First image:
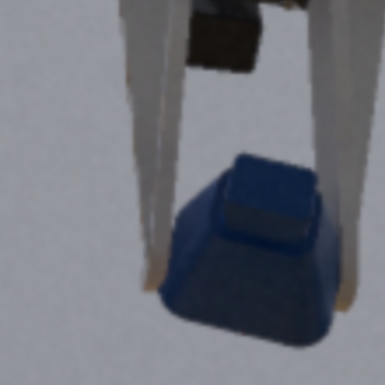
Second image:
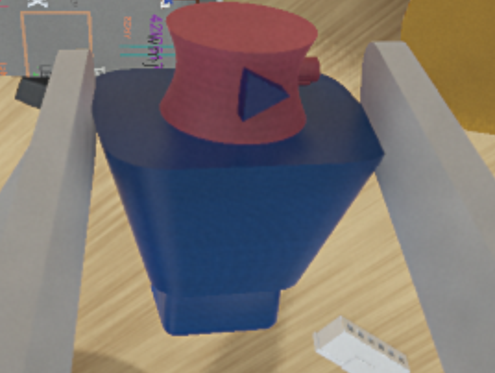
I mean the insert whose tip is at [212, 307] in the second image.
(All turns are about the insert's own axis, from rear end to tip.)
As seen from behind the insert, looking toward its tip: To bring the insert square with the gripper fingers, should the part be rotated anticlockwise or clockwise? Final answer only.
Clockwise
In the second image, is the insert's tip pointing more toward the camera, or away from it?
Away
